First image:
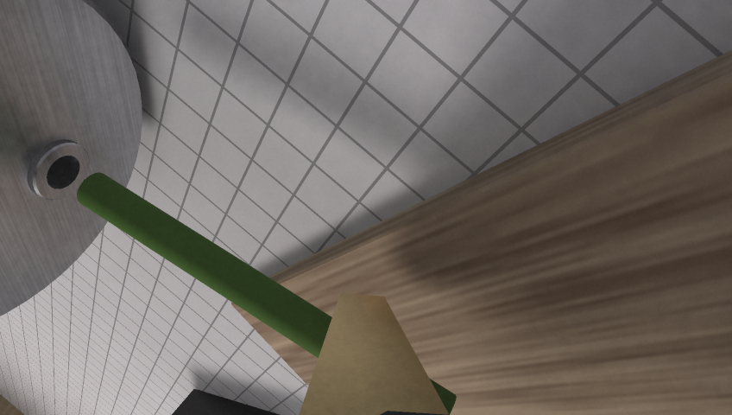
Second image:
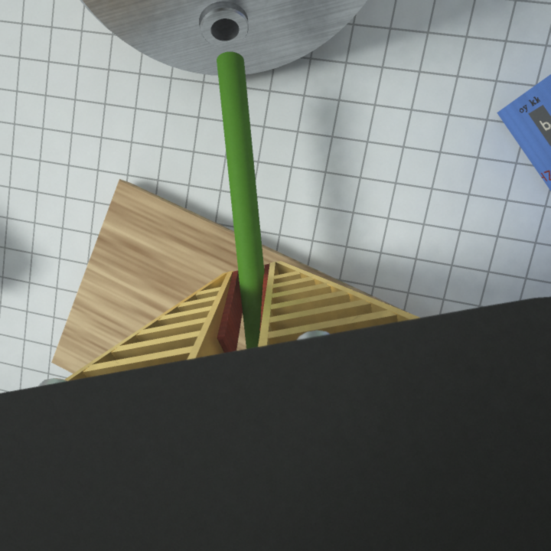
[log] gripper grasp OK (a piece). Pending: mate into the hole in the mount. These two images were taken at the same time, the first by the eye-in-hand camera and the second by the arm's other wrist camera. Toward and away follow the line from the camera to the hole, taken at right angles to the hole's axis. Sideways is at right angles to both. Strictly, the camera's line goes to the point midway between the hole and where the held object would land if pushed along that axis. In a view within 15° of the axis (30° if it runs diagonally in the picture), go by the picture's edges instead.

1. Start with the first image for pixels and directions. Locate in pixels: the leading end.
[92, 188]
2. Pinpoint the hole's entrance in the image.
[63, 172]
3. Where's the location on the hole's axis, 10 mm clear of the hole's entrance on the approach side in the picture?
[98, 192]
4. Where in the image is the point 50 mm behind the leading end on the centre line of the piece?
[289, 314]
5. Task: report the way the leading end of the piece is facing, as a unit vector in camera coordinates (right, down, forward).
[-0.85, -0.49, 0.20]
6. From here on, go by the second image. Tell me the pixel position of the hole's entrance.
[225, 30]
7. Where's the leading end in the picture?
[230, 61]
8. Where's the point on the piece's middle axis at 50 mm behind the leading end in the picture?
[248, 240]
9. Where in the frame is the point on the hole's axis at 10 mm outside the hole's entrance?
[231, 67]
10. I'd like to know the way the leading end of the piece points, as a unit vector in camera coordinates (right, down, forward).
[-0.09, -0.99, -0.08]
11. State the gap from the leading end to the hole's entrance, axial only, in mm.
8.2 mm
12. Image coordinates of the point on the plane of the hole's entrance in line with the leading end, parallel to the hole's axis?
[225, 30]
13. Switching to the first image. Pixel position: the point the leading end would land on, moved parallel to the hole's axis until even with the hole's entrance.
[63, 172]
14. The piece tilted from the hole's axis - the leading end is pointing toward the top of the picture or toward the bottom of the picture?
Up
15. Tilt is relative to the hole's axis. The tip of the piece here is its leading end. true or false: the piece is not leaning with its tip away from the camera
true
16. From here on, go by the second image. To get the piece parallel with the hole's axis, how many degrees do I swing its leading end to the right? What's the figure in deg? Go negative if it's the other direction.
-4
